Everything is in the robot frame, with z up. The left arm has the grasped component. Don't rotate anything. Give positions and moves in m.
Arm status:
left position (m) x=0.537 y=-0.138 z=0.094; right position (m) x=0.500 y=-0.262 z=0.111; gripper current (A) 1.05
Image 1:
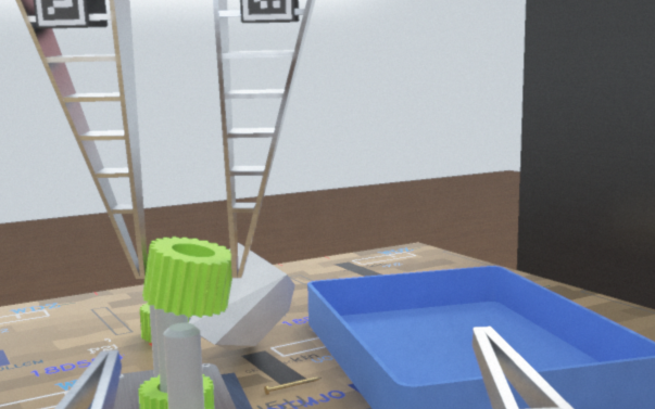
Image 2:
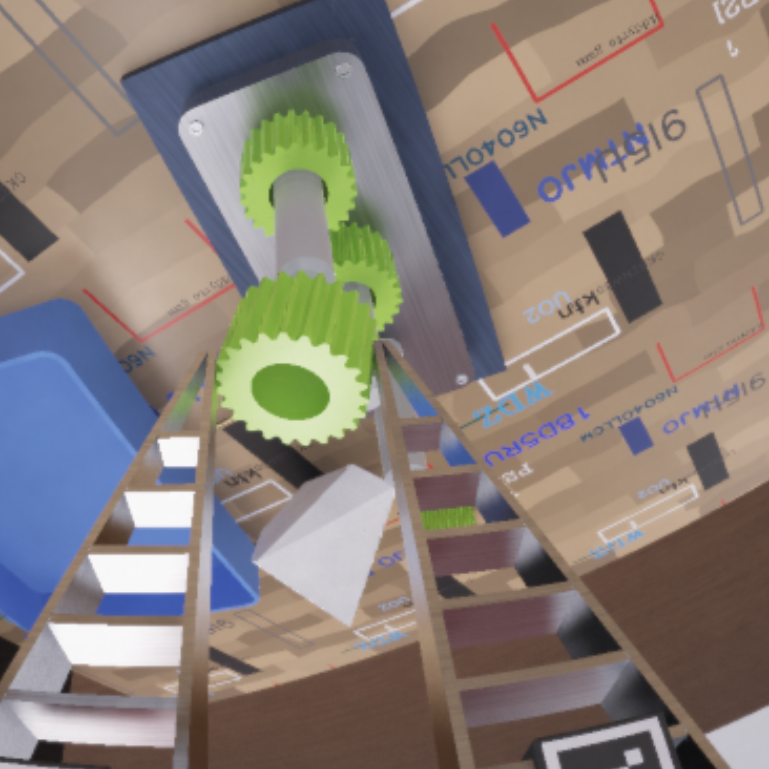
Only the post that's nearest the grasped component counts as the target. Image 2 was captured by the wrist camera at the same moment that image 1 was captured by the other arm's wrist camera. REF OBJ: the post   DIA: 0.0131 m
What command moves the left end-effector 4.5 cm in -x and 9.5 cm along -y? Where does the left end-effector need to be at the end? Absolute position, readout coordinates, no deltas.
x=0.492 y=-0.233 z=0.094
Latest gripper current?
1.05 A
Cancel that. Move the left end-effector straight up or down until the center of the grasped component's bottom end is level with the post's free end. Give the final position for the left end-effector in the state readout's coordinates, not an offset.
x=0.537 y=-0.138 z=0.086
